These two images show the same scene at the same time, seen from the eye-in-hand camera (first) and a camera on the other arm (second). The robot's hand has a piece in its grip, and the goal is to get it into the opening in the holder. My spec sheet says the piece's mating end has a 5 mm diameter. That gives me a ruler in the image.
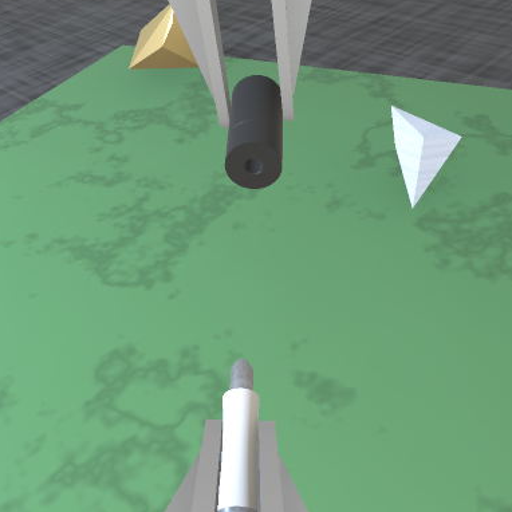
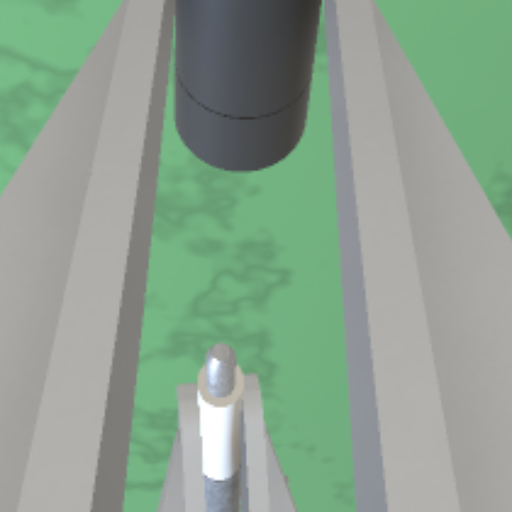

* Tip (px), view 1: [242, 362]
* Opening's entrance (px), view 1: [253, 166]
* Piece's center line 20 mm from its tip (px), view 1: [239, 441]
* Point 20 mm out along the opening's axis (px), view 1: [250, 212]
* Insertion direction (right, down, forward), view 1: [0.04, -0.78, 0.63]
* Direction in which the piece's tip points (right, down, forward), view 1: [0.02, -0.75, 0.66]
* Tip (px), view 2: [220, 352]
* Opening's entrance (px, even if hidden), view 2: [240, 111]
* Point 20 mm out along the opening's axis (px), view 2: [234, 199]
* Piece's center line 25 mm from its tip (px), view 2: [220, 427]
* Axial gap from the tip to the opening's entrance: 68 mm
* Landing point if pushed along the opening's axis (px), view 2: [238, 97]
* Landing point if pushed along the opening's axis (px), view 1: [253, 171]
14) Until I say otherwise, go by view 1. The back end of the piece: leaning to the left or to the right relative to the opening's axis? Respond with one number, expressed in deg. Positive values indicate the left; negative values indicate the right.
-1.2
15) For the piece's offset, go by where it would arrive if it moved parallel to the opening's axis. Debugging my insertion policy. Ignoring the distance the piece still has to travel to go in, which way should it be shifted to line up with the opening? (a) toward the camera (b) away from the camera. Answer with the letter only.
a
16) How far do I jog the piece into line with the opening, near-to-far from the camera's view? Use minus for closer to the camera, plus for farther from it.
-2 mm
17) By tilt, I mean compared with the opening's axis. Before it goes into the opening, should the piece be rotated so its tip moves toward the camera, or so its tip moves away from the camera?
It should be rotated so its tip moves toward the camera.
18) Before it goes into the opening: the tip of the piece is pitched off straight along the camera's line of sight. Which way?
Away from the lens
